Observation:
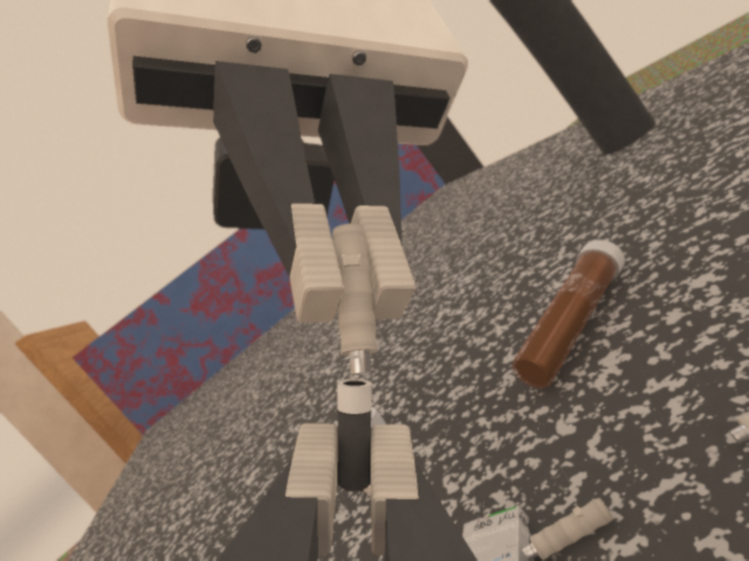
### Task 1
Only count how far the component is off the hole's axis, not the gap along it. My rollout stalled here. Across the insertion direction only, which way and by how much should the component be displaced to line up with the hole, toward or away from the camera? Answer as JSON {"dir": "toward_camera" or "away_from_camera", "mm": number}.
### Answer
{"dir": "away_from_camera", "mm": 3.7}
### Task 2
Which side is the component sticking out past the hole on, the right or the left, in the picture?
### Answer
right
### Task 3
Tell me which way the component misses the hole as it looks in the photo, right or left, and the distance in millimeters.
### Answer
Right, 1.5 millimeters
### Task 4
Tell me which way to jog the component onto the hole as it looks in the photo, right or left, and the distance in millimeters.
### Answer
Left, 1.5 millimeters
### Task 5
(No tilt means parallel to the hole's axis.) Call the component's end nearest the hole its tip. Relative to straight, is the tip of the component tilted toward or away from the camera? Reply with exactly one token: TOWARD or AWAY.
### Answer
TOWARD
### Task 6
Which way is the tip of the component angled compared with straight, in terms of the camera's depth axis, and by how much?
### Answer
Toward the camera, 20.6°
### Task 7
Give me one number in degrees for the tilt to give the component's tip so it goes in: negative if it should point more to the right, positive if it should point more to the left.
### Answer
+5.5°
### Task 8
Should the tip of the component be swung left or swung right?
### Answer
It should be swung left.
